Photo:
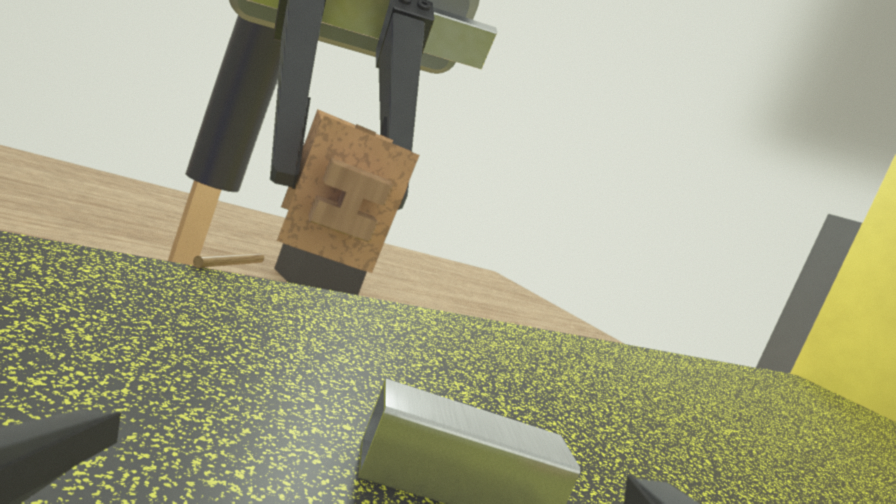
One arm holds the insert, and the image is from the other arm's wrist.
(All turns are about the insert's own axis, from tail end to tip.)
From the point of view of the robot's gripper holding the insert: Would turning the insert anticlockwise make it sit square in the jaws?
No
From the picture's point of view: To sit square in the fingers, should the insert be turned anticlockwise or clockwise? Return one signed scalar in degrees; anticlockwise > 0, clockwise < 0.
+9
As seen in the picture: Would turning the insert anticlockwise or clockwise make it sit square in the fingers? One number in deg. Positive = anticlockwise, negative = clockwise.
+9
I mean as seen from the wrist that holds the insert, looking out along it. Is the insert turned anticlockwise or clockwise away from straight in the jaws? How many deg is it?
Anticlockwise, 9°
